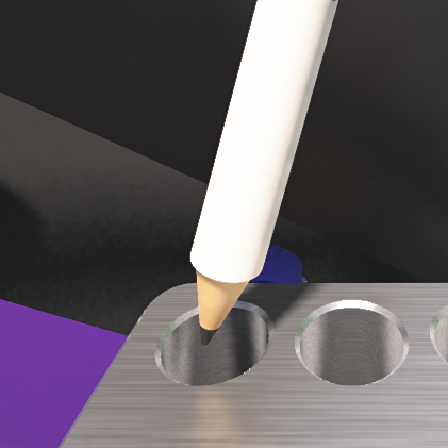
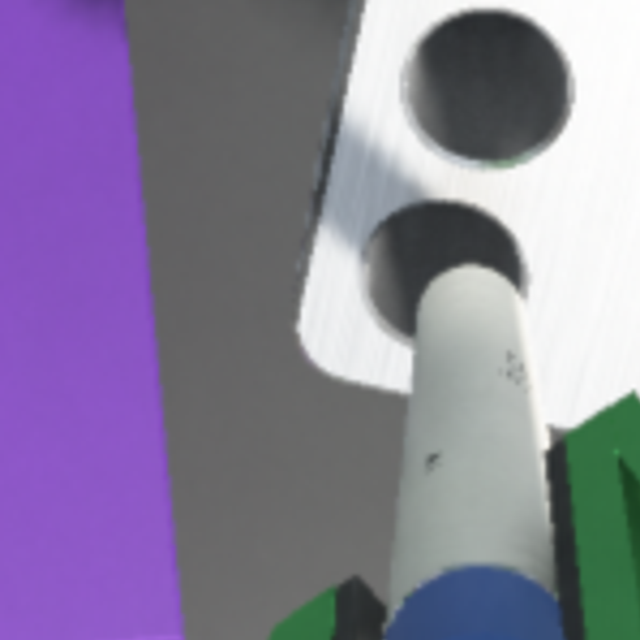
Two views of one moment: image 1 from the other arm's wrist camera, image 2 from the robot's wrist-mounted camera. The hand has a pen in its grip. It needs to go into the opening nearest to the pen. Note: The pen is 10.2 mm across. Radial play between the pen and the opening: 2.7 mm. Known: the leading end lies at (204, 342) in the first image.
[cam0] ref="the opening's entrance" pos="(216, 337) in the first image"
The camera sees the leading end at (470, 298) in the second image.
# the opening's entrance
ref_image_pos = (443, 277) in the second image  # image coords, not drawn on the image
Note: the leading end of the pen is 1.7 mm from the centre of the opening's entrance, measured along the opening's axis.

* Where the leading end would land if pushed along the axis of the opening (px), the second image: (470, 291)
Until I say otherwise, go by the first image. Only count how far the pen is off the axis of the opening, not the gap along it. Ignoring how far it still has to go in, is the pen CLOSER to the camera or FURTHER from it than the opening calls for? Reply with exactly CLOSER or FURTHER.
CLOSER
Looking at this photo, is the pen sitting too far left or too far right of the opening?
It's sitting too far left.
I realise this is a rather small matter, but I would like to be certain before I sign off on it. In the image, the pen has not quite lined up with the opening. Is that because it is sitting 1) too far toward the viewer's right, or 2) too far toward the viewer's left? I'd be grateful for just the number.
2
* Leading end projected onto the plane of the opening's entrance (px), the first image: (205, 353)
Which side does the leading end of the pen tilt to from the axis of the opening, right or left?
Left
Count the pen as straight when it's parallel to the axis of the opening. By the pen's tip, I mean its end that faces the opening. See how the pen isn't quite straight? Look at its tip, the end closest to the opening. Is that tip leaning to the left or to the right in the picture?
Left
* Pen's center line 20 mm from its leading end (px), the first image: (239, 215)
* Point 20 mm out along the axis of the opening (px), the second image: (440, 371)
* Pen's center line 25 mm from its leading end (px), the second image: (472, 343)
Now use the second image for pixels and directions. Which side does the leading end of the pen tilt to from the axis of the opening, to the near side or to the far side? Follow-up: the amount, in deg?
16 deg to the far side
